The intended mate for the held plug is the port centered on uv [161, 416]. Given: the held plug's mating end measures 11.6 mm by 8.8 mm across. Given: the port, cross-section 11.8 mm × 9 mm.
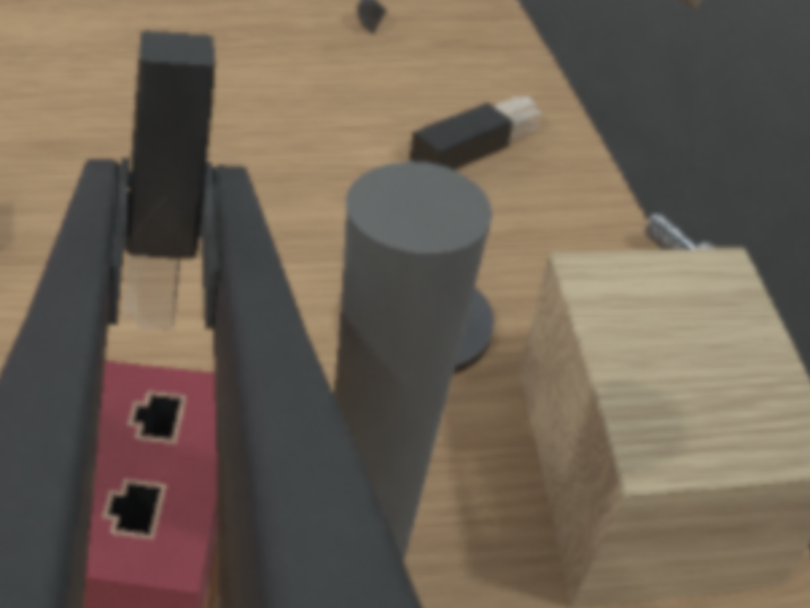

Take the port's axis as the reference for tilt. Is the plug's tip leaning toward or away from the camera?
It's leaning toward the camera.
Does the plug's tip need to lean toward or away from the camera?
It needs to lean away from the camera.
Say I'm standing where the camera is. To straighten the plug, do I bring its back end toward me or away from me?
Toward
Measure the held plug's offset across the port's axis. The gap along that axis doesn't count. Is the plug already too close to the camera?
Yes
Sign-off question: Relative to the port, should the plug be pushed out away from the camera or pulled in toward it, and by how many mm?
Out away from the camera, 9 mm
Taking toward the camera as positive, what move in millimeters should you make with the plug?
-9 mm
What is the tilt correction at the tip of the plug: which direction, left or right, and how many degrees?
Right, 6°
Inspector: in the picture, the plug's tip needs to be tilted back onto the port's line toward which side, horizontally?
Right
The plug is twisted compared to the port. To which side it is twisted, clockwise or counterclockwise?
Counterclockwise
